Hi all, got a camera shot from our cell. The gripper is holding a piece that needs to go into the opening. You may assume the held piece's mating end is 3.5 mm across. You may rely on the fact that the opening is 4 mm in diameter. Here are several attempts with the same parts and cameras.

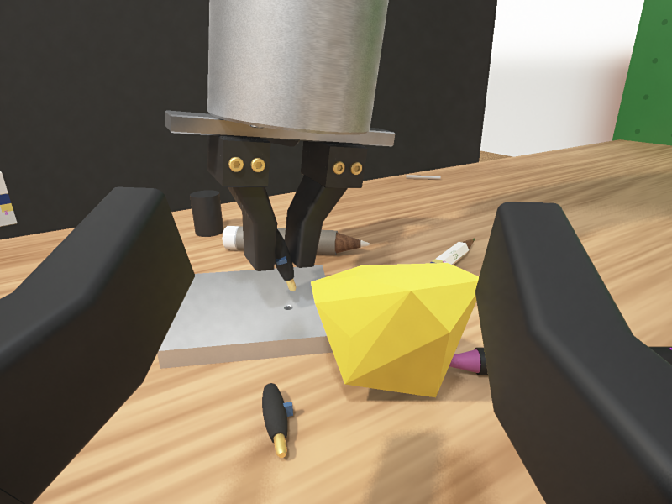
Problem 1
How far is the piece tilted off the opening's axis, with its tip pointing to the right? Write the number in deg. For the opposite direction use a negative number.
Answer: 14
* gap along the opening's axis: 8.8 mm

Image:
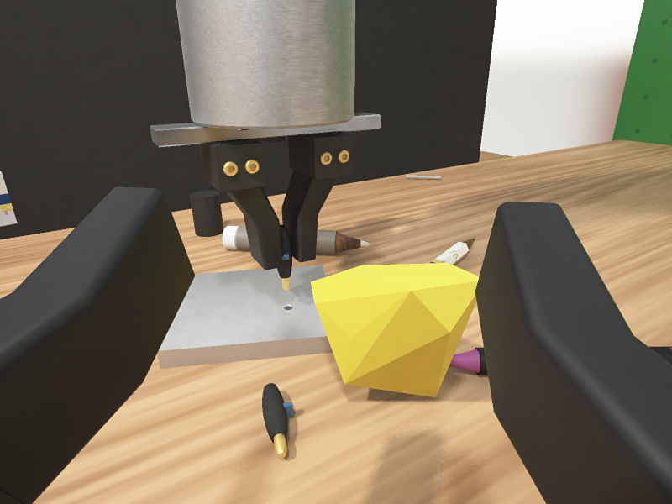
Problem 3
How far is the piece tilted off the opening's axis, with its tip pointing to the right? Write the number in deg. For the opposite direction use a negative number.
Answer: 2
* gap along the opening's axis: 9.0 mm

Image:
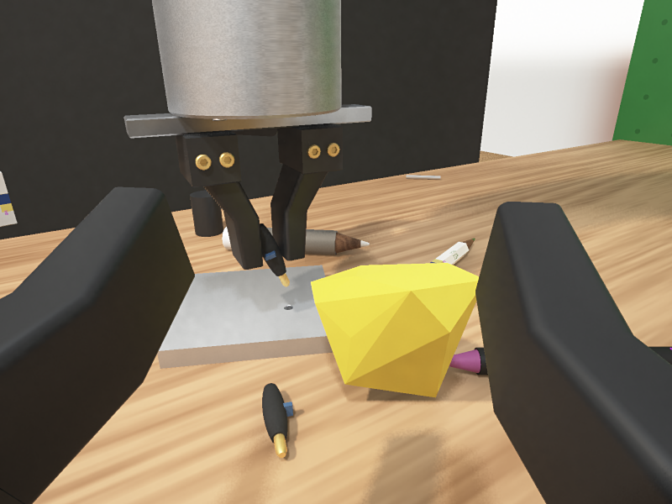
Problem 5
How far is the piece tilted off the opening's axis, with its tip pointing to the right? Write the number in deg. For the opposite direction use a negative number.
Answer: 20
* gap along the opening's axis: 14.1 mm

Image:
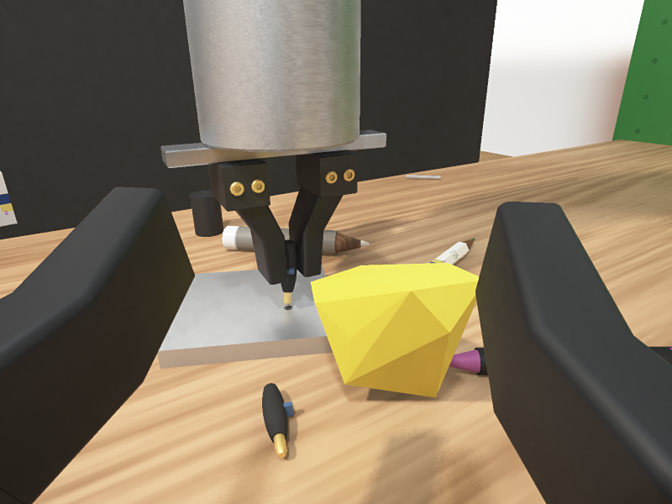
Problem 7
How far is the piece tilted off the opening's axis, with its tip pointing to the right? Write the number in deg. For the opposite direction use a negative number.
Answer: -5
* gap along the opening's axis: 1.4 mm

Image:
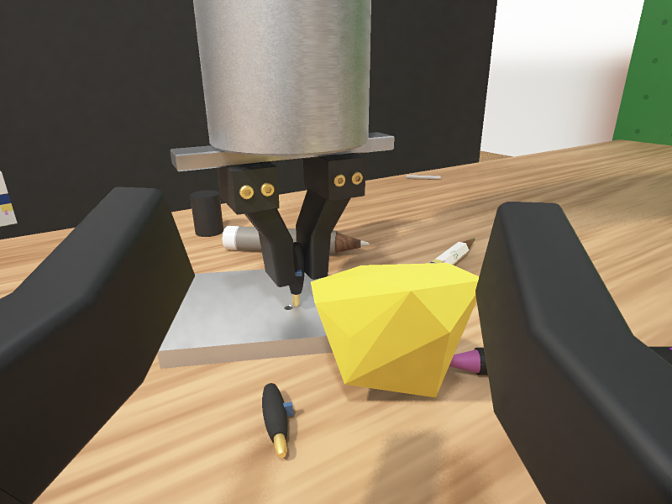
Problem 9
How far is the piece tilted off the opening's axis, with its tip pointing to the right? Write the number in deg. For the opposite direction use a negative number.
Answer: -2
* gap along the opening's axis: 0.2 mm
